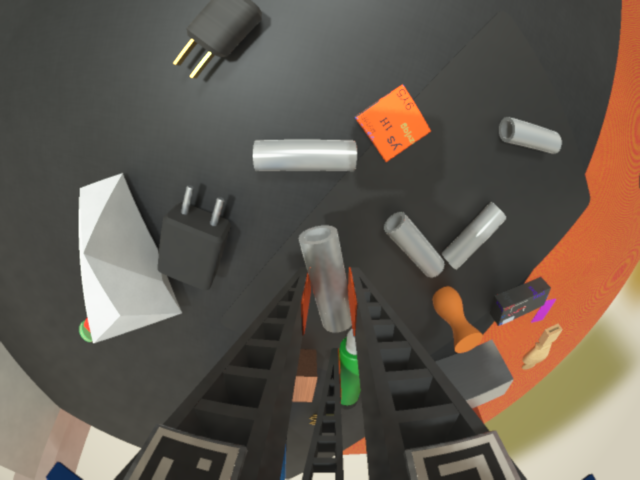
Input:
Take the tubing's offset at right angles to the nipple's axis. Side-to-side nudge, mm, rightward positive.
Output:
11 mm
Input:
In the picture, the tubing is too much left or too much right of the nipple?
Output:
Too much left
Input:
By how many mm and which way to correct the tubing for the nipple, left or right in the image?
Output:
11 mm right
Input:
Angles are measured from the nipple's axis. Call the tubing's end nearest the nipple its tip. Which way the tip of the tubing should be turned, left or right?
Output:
It should be turned to the left.
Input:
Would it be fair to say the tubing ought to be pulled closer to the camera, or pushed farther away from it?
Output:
pushed
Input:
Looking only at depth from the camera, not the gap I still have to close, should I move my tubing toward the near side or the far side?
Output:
Toward the far side.
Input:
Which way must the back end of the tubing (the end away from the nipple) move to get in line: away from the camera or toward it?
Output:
Toward it
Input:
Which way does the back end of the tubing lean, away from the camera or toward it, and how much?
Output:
Away from the camera, 3.3 degrees.
